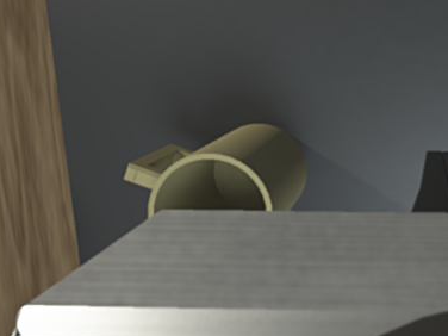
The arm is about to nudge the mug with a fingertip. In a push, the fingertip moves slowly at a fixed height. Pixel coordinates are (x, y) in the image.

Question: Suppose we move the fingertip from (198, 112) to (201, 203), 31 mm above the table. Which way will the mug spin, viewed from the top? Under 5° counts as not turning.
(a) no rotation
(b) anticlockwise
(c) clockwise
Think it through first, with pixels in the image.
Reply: In the image, it goes mostly down.
The center of mass is at (234, 183).
The push's line passes left of the center of mass.
Pushing down, left of the center of mass, turns it counterclockwise.
Answer: b
